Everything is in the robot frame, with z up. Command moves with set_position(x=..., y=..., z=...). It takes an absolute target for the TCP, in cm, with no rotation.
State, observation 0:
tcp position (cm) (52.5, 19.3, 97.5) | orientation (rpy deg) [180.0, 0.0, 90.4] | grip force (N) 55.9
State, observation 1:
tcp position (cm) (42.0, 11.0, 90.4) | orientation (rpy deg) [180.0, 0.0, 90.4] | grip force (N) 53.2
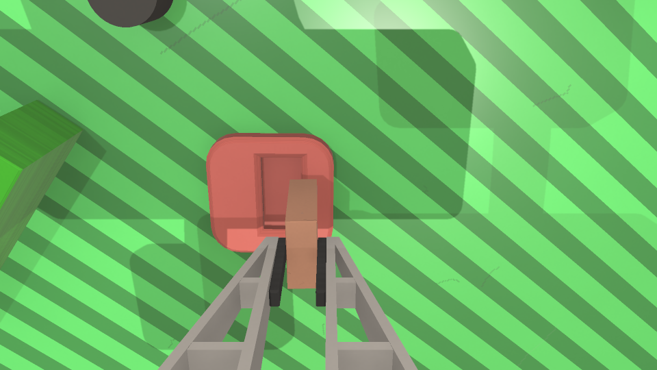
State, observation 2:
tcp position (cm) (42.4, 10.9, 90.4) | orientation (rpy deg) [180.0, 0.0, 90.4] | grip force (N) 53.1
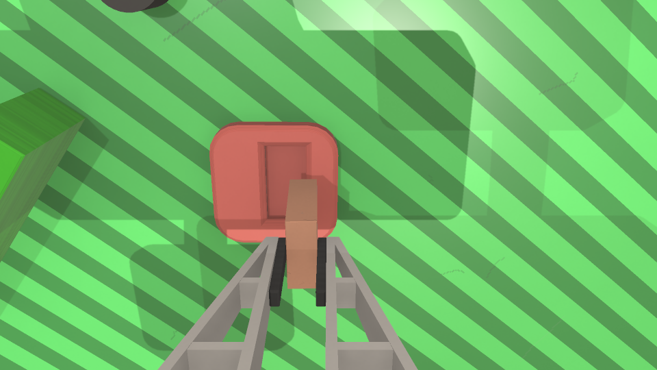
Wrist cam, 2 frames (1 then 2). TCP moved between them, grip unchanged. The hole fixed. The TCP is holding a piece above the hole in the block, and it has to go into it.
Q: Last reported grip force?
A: 53.1 N
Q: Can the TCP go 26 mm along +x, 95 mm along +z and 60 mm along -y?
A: set_position(x=45.0, y=4.9, z=99.9)
